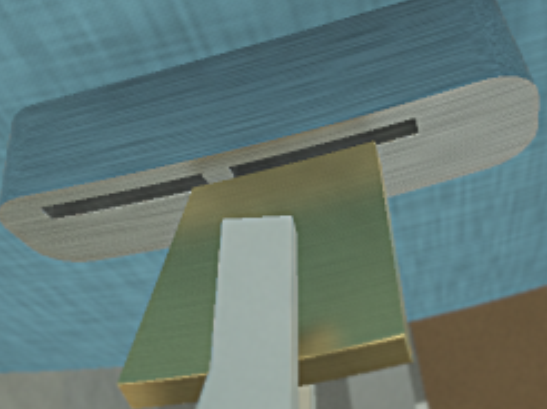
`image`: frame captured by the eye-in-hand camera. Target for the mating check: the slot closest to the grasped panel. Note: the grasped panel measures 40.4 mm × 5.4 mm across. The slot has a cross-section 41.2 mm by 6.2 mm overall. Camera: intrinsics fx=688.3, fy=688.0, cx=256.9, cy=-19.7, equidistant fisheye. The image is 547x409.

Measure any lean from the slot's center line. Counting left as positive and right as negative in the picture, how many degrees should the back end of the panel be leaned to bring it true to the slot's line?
-6°
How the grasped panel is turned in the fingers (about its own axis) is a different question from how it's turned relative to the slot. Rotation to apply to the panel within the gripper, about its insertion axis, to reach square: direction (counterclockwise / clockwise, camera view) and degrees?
clockwise, 11°
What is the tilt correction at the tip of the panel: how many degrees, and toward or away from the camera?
32° toward the camera
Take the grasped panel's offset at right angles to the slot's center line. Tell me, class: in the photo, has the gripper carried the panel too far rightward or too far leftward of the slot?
It has carried it too far leftward.
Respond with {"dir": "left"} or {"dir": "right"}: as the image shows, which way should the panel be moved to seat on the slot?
{"dir": "right"}
